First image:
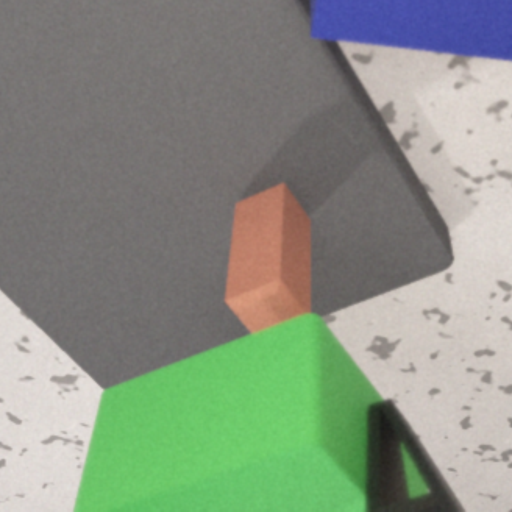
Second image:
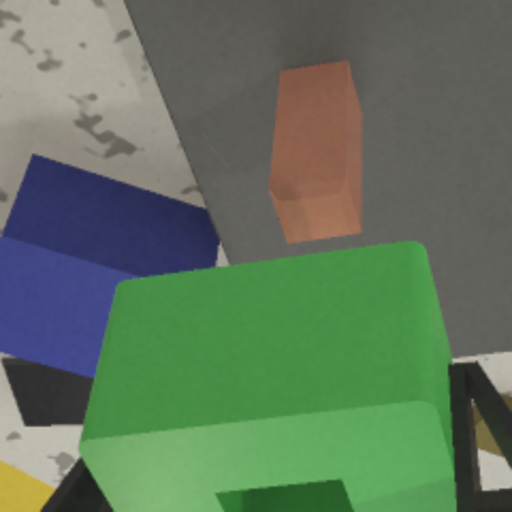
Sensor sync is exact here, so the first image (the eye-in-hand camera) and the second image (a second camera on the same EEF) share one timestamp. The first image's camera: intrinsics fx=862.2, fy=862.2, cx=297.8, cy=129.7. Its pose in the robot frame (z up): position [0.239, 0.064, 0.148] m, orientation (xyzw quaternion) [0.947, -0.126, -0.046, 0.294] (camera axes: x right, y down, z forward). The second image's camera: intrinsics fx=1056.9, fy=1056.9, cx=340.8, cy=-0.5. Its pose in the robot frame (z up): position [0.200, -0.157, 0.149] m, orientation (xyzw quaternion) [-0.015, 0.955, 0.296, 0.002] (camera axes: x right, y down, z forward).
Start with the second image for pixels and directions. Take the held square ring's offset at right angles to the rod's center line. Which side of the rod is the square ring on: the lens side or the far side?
the far side
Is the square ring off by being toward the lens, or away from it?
Away from the lens, 0.8 mm.
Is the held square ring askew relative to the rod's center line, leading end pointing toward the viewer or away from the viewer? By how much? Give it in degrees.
0°
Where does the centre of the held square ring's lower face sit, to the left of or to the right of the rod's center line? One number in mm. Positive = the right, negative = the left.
-1.0
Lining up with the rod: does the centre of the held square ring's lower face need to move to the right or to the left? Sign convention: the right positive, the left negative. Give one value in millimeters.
1.0
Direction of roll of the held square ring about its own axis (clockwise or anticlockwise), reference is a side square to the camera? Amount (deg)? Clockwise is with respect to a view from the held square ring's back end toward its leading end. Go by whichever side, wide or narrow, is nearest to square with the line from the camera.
15° anticlockwise
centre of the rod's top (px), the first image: [267, 315]
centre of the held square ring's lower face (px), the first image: [266, 423]
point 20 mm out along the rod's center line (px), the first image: [262, 409]
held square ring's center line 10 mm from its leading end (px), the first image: [263, 481]
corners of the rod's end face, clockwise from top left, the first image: [235, 309], [276, 292], [300, 322], [259, 338]
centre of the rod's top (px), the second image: [315, 218]
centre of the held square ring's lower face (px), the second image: [301, 358]
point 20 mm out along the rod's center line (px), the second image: [310, 332]
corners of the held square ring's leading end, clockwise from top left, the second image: [112, 280], [423, 236], [469, 428], [201, 459]
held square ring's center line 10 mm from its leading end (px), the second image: [297, 429]
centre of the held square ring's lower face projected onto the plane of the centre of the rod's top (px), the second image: [308, 222]
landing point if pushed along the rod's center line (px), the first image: [272, 312]
